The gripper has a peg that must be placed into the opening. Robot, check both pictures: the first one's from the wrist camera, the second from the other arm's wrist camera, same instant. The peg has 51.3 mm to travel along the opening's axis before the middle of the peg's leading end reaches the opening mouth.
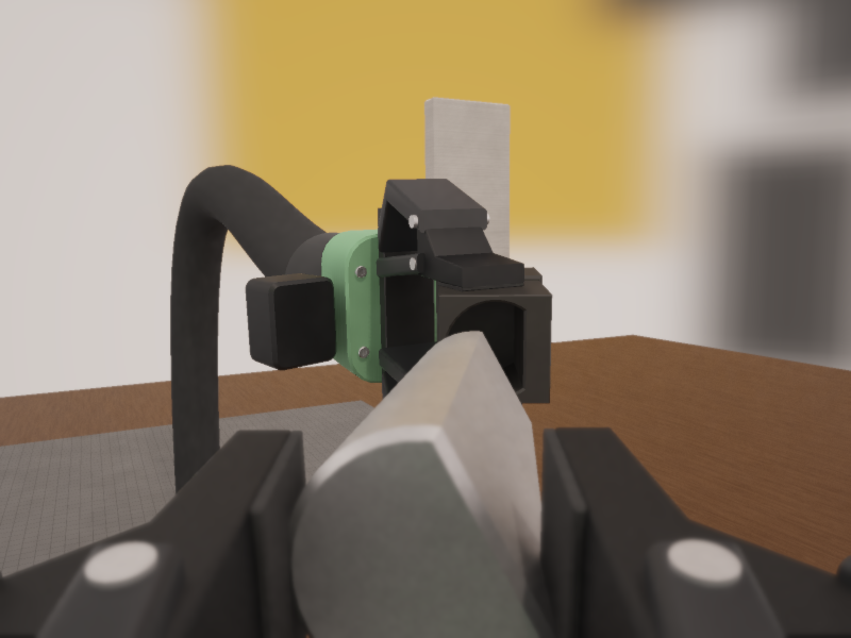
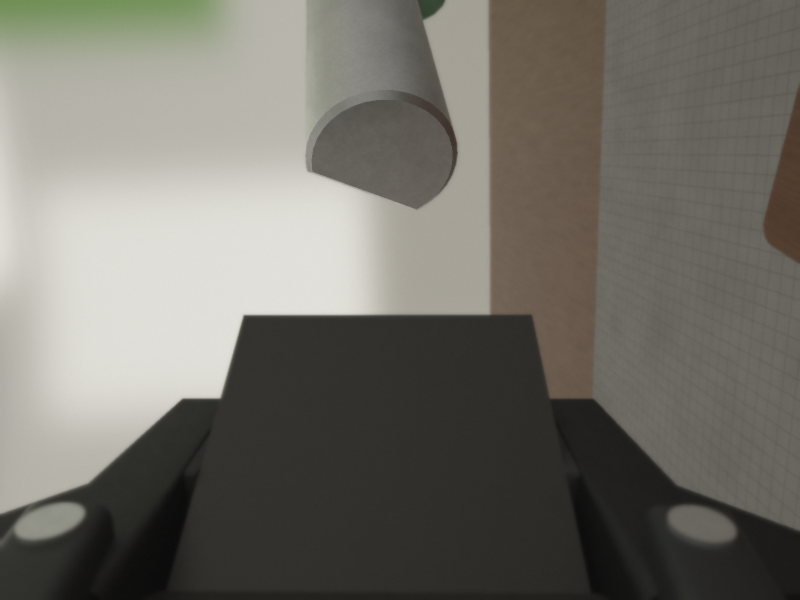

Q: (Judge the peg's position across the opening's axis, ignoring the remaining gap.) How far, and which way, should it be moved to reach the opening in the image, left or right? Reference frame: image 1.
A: 8.0 mm right
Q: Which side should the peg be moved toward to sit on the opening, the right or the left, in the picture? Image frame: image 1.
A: right
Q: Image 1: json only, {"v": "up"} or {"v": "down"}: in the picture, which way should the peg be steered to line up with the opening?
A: {"v": "down"}
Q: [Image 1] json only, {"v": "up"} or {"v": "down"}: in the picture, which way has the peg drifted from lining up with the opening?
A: {"v": "up"}
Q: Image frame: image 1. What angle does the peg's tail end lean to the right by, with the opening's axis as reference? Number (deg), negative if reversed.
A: -5.2
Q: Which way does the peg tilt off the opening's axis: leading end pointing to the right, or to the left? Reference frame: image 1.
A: Right
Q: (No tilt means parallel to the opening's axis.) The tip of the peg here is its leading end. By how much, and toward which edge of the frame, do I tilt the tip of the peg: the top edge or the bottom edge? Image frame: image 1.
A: 6.0° toward the top edge
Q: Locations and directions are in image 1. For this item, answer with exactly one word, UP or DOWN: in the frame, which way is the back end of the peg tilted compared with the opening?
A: UP
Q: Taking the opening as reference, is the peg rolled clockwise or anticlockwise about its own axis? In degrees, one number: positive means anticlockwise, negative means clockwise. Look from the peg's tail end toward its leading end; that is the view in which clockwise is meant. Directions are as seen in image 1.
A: 28.5
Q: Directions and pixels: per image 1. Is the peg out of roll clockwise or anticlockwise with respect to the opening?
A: Anticlockwise
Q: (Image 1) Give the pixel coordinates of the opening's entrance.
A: (494, 350)
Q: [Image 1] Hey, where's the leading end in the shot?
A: (475, 392)
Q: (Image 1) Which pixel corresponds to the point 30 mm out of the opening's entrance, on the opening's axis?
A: (501, 377)
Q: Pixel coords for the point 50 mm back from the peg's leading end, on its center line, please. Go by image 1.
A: (458, 453)
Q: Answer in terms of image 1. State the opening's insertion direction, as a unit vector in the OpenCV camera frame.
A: [0.04, -0.19, 0.98]
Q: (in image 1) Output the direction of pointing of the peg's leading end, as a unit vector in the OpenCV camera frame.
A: [0.13, -0.09, 0.99]
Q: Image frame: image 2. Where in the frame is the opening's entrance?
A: (390, 401)
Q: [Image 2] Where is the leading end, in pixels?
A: (382, 163)
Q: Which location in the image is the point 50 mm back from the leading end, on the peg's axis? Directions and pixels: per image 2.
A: (366, 43)
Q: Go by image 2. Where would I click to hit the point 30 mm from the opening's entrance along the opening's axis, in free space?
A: (393, 265)
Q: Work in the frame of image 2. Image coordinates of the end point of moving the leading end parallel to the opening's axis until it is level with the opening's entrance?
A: (371, 364)
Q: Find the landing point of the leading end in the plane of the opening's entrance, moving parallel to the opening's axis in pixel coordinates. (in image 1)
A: (469, 343)
